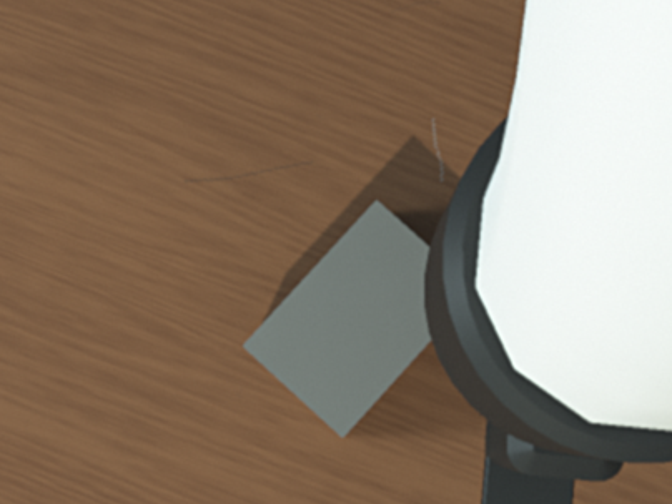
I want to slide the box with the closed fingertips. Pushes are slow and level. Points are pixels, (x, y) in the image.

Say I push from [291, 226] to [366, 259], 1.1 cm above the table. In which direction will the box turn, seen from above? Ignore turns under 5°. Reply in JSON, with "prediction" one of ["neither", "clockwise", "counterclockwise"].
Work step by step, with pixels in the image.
In the image, it goes mostly right.
The center of mass is at [359, 321].
The push's line passes above the center of mass.
Pushing right, above the center of mass, turns it clockwise.
Answer: {"prediction": "clockwise"}
